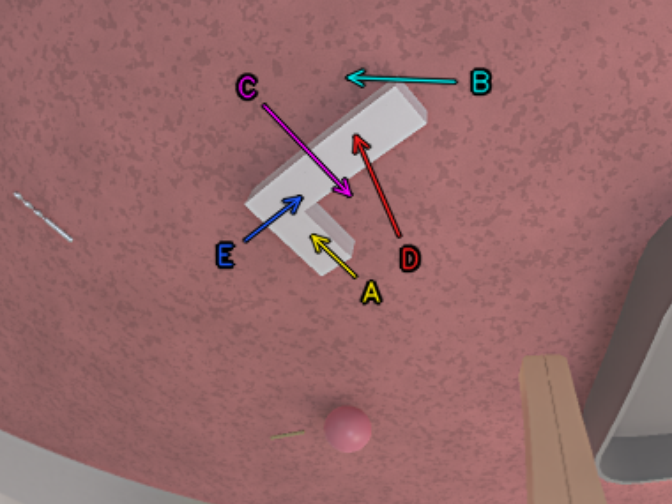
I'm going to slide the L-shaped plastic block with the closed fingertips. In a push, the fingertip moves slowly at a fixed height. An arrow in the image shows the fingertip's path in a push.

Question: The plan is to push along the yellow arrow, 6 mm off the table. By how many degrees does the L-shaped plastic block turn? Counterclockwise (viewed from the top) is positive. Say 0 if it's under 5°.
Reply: -14
